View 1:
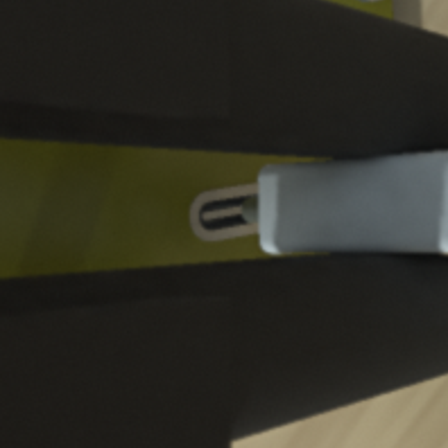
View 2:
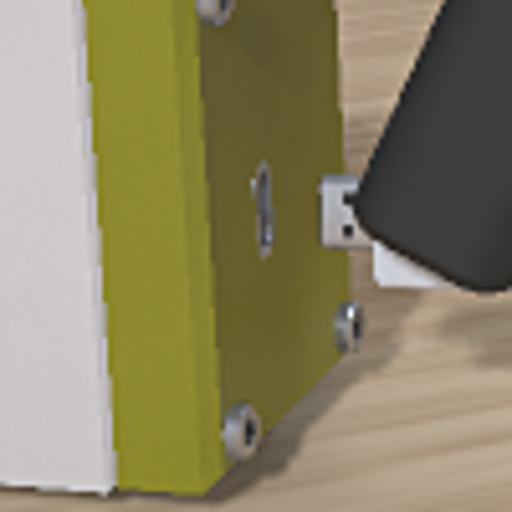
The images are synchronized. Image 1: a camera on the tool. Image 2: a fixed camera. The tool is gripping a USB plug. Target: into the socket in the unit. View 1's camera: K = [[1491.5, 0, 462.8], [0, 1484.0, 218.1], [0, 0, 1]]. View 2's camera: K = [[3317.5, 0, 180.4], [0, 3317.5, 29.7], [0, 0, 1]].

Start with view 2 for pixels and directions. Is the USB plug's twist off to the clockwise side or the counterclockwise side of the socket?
clockwise
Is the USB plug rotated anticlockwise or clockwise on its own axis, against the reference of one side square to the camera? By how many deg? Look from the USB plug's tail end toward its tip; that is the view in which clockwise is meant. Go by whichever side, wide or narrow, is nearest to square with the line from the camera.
Hard to tell from this view: probably between 13 degrees clockwise and 19 degrees anticlockwise. I'd look again from closer, or from another side.
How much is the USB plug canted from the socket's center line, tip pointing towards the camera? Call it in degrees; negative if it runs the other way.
+1
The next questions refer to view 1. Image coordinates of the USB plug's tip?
x=274, y=210
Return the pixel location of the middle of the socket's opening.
x=234, y=212
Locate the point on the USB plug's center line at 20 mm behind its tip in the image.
x=410, y=204
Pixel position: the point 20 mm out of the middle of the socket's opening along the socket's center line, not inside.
x=361, y=212
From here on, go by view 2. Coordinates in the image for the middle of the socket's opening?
x=263, y=209
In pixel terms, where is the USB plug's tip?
x=322, y=211
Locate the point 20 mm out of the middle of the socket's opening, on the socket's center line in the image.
x=437, y=218
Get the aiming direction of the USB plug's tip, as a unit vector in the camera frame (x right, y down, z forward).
[-0.94, -0.02, 0.35]
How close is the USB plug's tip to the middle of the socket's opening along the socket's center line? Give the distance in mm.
7 mm
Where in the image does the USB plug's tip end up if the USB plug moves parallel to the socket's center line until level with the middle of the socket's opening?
x=264, y=208
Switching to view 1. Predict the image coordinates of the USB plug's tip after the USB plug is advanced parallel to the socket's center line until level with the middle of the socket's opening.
x=233, y=210
